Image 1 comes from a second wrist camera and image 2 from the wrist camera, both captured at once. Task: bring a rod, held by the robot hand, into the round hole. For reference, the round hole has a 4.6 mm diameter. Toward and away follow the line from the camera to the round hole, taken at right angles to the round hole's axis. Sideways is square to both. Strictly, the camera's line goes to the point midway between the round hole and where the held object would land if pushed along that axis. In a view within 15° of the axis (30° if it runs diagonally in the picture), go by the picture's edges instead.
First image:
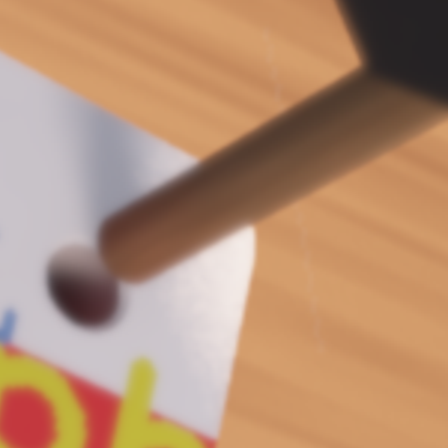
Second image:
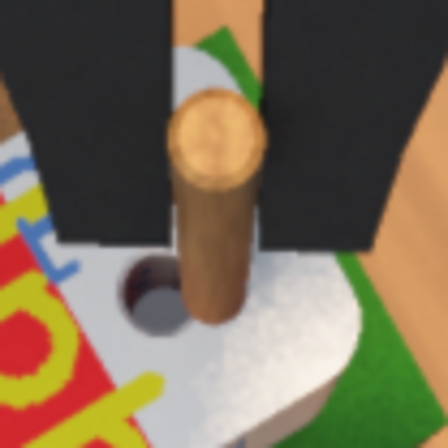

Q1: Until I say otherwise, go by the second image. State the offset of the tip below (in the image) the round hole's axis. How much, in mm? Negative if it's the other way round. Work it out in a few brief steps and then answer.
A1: Tip at (214, 292), round hole at (160, 291)
Gap along the axis ≈ 0.1 mm
Pushed straight in, it lands at (214, 292)
Its miss has a component of 0.6 px toward the bottom of the picture
Scale that way ≈ 17.08 px/mm
Offset = 0.6 / 17.08 = 0.0 mm
Final answer: 0.0
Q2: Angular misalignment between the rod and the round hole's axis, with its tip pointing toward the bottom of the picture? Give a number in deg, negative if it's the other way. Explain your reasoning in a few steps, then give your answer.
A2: Tip at (214, 292)
30 mm back along its center line: (215, 213)
If it were straight, that would be at (215, 213)
The difference has a component of 0.0 px toward the top of the picture
At about 21.36 px/mm, that's 0.0 / 21.36 = 0.0 mm
Its back end leans asin(0.0 / 30) = 0° that way
Final answer: 0
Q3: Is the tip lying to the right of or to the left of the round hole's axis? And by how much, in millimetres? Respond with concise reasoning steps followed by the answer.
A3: Tip at (214, 292), round hole at (160, 291)
Gap along the axis ≈ 0.1 mm
Pushed straight in, it lands at (214, 292)
Its miss has a component of 53.4 px to the right
Scale that way ≈ 16.33 px/mm
Offset = 53.4 / 16.33 = 3.3 mm
Final answer: 3.3 mm right
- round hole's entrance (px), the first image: (86, 283)
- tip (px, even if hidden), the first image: (124, 250)
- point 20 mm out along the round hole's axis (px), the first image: (284, 173)
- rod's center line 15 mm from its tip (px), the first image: (269, 168)
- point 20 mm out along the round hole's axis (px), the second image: (153, 243)
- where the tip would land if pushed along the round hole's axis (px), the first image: (123, 251)
